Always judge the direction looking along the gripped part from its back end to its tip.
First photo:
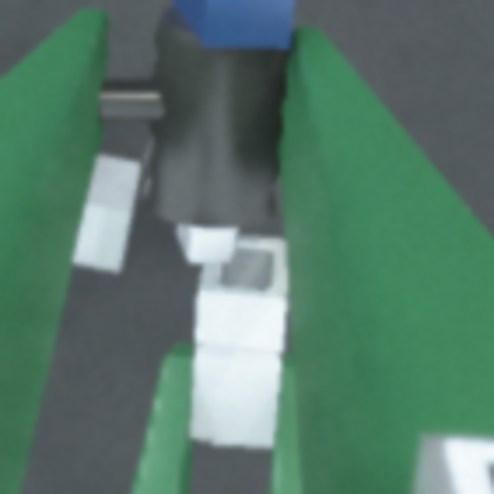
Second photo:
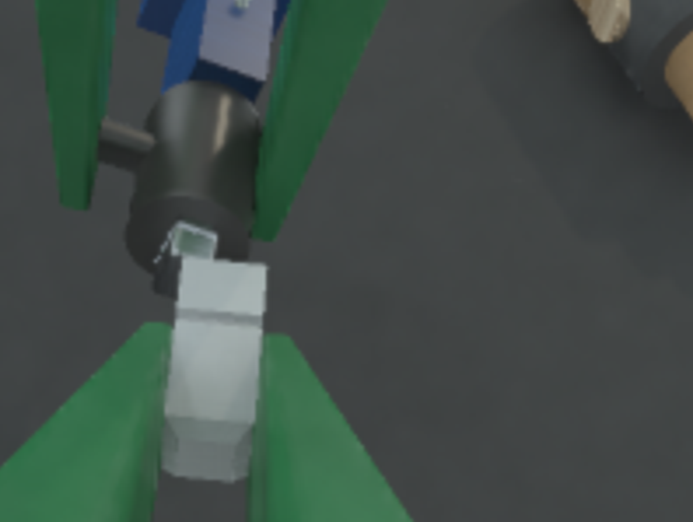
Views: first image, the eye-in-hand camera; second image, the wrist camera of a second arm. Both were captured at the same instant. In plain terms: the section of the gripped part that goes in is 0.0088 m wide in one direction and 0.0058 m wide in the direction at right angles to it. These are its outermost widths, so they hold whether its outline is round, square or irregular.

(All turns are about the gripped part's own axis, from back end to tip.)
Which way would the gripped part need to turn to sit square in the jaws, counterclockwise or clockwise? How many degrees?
13° clockwise
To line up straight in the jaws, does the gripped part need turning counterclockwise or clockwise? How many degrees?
13° clockwise
